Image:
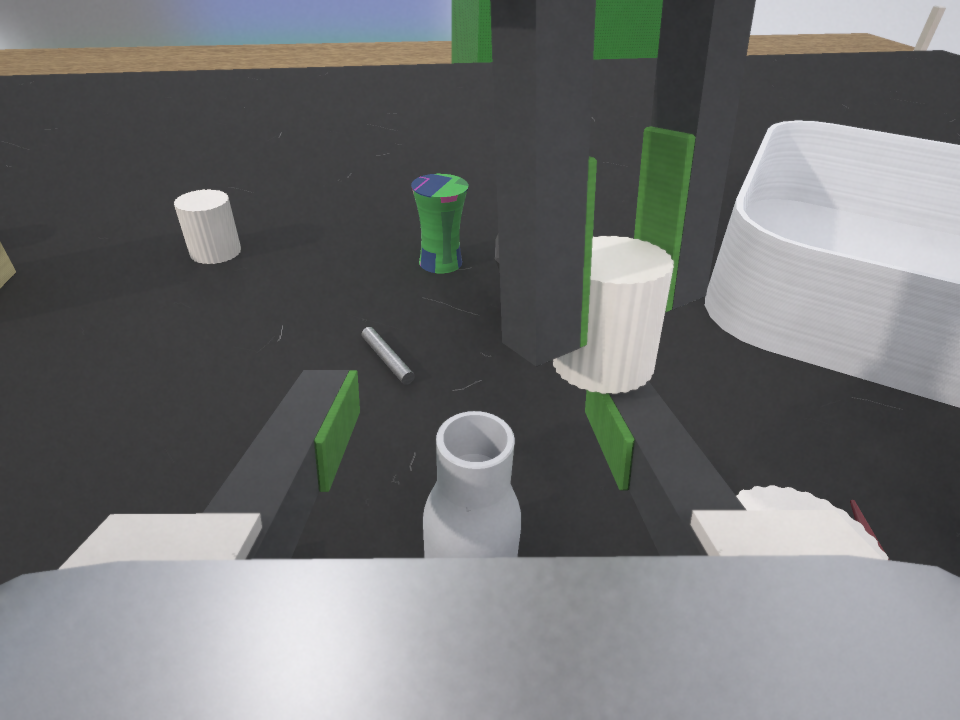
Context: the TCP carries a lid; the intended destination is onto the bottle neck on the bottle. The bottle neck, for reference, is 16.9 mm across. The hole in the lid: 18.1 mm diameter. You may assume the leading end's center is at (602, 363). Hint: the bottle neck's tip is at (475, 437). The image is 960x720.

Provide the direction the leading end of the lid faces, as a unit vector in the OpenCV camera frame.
[0.01, 0.82, 0.57]

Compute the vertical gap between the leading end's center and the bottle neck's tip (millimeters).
9

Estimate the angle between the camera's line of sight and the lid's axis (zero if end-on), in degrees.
55.6

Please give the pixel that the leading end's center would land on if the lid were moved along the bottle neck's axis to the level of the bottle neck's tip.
(596, 392)

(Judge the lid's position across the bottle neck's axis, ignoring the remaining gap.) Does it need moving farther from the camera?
No.

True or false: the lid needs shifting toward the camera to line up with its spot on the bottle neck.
True

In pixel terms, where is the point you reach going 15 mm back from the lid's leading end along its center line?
(609, 305)

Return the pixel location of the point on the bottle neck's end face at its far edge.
(481, 410)

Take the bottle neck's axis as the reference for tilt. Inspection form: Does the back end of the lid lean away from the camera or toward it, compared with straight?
The back end leans 4.1° away from the camera.

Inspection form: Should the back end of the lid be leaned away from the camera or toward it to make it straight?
The back end should be leaned 4.1° toward the camera.

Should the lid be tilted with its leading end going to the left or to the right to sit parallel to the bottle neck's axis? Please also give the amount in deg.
3.5° left

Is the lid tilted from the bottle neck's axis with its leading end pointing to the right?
yes

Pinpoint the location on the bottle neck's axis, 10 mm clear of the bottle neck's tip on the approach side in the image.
(476, 403)
